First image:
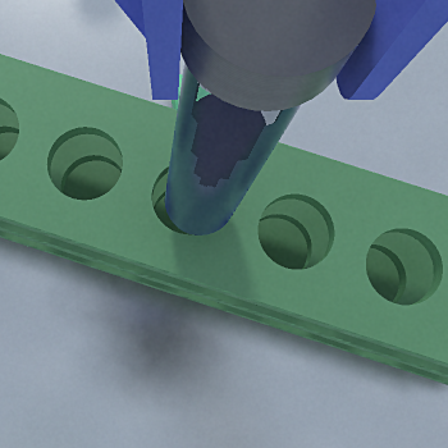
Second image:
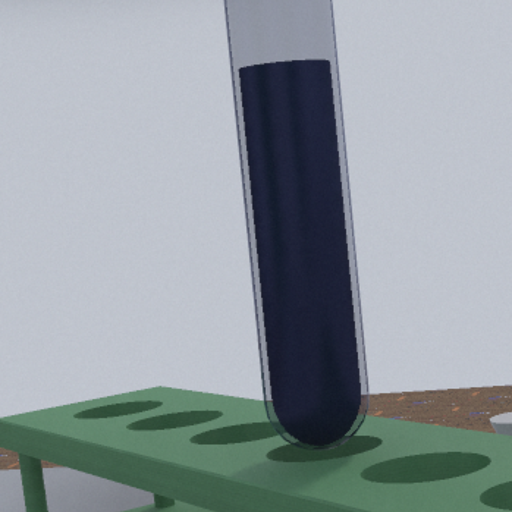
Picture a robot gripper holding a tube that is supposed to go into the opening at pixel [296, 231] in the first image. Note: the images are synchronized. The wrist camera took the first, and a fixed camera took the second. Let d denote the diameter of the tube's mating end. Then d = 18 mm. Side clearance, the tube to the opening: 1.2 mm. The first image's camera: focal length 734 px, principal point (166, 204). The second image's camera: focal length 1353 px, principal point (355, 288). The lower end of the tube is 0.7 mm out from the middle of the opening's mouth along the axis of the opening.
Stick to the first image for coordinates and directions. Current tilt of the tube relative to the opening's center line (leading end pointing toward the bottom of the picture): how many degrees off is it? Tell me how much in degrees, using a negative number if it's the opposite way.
1

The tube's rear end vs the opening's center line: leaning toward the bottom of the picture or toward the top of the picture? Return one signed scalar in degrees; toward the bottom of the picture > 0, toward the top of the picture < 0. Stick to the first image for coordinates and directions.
-1

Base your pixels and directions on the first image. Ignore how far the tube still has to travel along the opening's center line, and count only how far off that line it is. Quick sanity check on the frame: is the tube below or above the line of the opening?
Above

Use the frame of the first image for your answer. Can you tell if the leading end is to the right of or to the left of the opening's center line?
Left

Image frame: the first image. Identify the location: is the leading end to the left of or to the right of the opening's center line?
Left

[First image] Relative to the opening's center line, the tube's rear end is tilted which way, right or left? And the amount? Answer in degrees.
Right, 1 degree

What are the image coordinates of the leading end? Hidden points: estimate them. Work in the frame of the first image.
(197, 207)

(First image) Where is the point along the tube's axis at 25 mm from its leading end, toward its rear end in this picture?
(205, 185)

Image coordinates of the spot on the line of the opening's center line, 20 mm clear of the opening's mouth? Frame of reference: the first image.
(311, 217)

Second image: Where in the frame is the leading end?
(321, 448)

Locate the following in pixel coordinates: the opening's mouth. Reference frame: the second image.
(425, 467)

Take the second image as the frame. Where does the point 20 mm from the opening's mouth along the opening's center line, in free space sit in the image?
(410, 339)

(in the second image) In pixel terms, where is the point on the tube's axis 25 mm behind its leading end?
(307, 303)

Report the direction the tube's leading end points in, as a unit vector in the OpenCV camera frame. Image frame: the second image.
[0.09, 0.99, 0.08]

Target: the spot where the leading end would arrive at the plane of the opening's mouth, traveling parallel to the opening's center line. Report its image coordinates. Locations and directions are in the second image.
(322, 452)

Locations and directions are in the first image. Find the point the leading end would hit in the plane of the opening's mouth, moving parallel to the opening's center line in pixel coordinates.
(197, 207)

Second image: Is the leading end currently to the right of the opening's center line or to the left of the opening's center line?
Left

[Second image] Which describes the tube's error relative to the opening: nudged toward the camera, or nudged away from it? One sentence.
It's nudged away from the camera.
